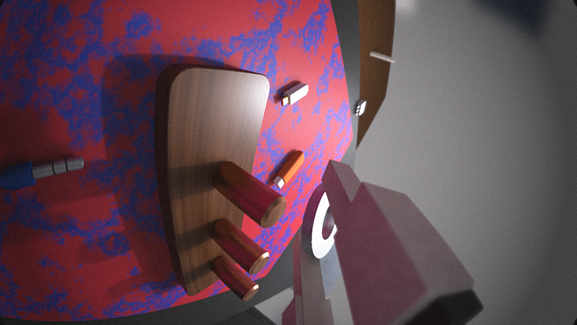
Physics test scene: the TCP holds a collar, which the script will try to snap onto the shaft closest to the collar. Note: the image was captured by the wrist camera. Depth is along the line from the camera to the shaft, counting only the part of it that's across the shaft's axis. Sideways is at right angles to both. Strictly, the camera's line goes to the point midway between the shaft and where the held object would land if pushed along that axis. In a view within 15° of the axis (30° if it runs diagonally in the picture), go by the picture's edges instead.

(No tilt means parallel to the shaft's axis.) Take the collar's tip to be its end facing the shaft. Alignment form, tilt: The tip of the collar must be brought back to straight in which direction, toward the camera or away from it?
The tip must be brought back 13° toward the camera.
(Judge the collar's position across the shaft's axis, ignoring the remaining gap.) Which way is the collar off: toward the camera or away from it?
Away from the camera, 12 mm.
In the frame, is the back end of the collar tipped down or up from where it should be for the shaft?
up
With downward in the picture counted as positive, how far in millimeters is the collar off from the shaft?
-11 mm
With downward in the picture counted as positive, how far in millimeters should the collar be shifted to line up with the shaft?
+11 mm
